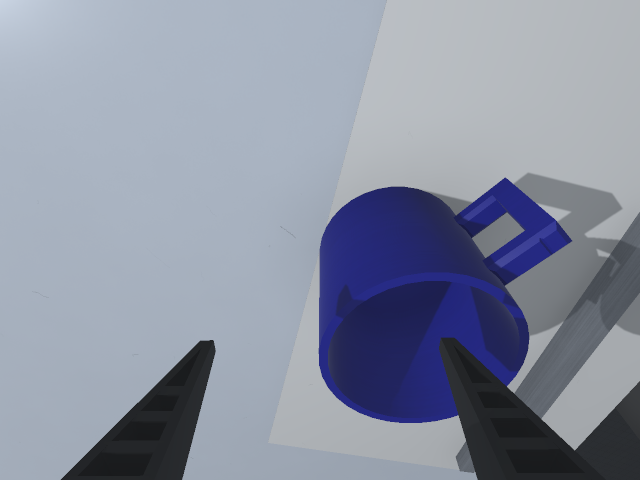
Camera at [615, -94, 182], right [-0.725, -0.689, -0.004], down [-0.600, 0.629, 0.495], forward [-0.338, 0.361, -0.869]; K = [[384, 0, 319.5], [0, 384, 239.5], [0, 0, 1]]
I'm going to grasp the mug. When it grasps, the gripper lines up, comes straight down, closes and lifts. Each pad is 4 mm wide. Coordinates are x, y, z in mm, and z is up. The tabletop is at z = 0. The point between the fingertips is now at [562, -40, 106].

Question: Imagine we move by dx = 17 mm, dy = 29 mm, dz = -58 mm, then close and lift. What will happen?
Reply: A finger hits the mug on the way in.

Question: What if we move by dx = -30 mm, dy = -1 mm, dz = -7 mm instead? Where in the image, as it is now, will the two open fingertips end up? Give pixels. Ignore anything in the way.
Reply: [301, 375] and [496, 373]

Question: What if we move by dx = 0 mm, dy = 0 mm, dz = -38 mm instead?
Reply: [240, 268] and [411, 266]

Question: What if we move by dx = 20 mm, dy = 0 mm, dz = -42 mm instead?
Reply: [197, 229] and [371, 226]

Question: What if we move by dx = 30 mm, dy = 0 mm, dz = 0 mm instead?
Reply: [113, 282] and [362, 279]

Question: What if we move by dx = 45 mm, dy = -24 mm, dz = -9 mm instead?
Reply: [127, 164] and [392, 159]

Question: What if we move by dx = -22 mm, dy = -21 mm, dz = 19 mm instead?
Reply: [327, 404] and [597, 402]

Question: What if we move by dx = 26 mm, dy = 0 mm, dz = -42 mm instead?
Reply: [183, 218] and [360, 215]

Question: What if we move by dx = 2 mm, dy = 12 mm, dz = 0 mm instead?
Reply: [181, 364] and [399, 361]
